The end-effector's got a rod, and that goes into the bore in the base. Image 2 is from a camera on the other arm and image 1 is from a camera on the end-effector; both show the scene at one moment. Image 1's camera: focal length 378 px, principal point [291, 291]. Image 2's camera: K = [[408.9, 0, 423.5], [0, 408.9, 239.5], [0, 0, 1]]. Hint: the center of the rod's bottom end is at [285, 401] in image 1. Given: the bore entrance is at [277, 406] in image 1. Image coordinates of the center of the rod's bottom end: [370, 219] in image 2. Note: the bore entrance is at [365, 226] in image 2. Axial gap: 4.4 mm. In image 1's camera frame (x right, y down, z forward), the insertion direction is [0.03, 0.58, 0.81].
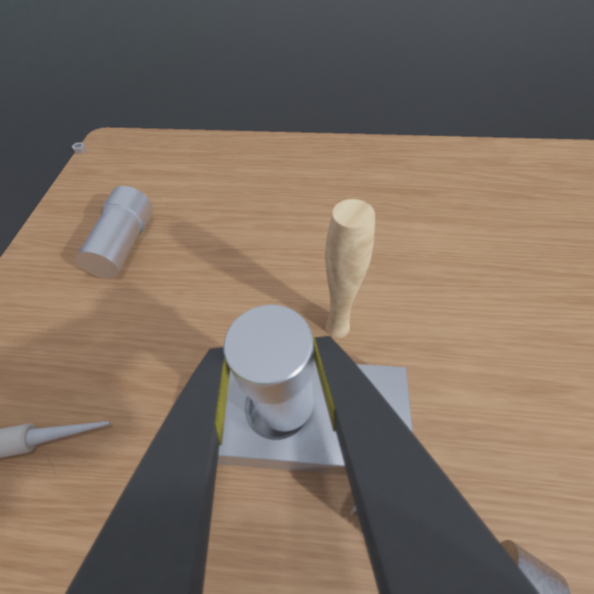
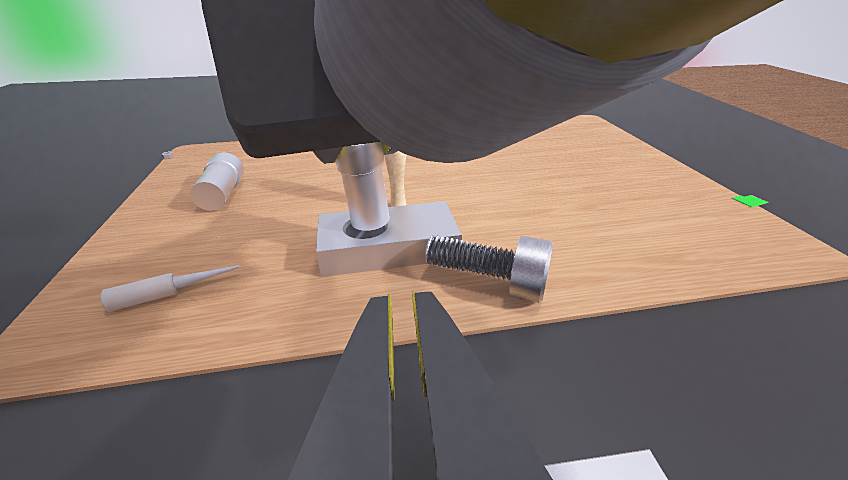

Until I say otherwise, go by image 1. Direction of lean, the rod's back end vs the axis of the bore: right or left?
Left
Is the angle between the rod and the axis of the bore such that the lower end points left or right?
Right
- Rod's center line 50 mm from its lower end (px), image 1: [271, 355]
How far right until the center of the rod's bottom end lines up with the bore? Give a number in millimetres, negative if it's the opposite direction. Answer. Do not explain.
-4
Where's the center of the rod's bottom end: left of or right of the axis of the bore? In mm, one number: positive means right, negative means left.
+4
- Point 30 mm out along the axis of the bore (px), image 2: [360, 188]
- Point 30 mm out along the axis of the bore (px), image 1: [272, 382]
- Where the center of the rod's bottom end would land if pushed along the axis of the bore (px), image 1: [285, 405]
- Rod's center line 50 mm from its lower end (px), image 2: [358, 153]
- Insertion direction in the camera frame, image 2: [0.02, 0.83, 0.55]
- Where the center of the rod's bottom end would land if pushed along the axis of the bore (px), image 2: [370, 225]
